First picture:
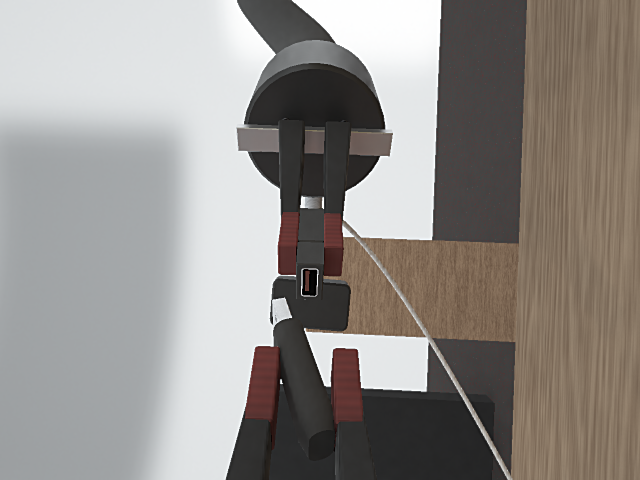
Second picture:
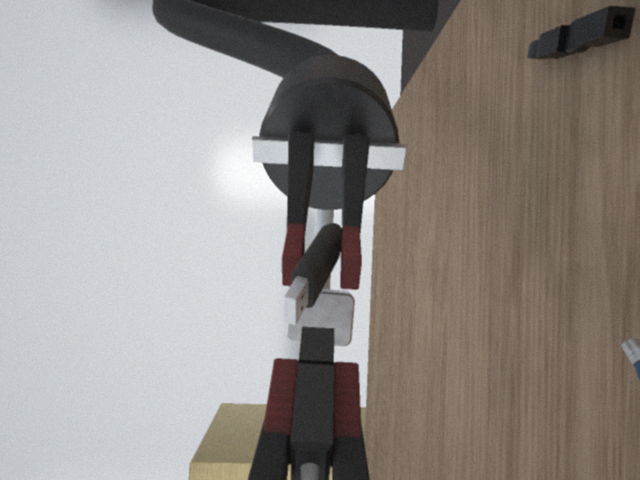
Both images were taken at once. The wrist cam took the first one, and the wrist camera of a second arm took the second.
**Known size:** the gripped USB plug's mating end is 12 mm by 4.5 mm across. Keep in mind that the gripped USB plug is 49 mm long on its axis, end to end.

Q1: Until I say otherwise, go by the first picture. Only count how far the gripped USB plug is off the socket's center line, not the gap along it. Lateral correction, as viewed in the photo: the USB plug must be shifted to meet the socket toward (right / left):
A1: Right

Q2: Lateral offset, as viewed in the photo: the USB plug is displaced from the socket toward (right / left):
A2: Left

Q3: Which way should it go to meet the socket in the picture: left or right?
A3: Right

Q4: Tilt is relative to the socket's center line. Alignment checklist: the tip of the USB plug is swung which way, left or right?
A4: left

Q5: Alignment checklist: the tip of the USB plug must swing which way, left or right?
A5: right

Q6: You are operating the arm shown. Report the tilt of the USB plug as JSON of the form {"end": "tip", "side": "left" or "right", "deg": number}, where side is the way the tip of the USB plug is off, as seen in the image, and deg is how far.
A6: {"end": "tip", "side": "left", "deg": 17}

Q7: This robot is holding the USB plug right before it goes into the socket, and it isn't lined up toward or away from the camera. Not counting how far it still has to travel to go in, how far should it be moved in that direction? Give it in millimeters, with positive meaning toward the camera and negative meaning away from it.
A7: +1.1 mm
